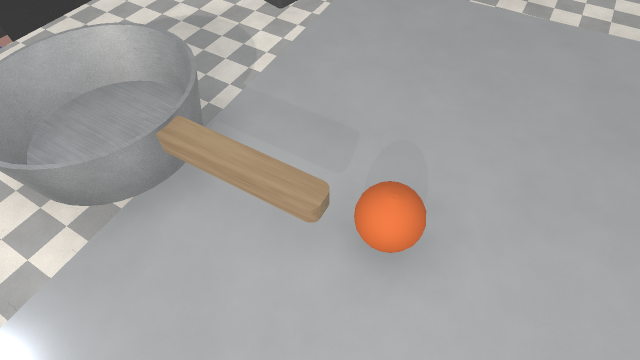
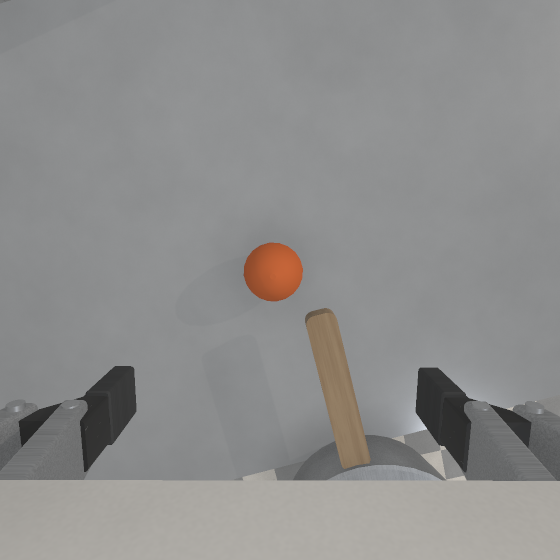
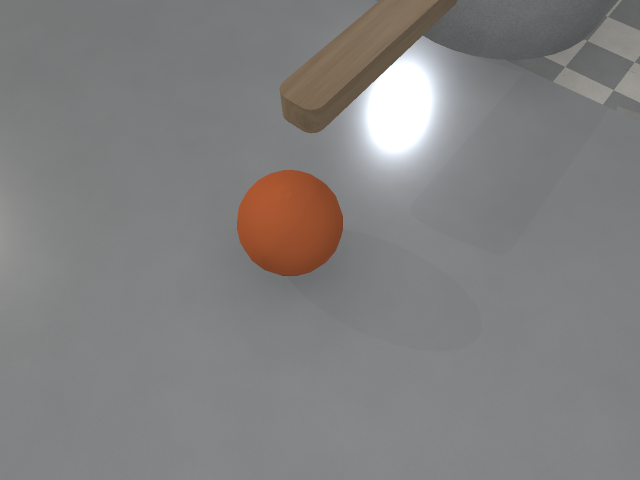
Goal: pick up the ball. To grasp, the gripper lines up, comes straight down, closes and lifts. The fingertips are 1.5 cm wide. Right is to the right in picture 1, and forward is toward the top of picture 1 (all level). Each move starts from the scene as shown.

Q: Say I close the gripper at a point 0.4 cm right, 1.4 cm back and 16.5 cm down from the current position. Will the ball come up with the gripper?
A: Yes

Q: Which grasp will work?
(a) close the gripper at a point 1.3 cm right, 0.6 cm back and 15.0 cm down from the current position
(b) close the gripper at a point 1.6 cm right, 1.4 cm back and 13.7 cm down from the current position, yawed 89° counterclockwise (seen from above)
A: (a)

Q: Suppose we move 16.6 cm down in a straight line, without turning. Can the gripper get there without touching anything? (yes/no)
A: yes
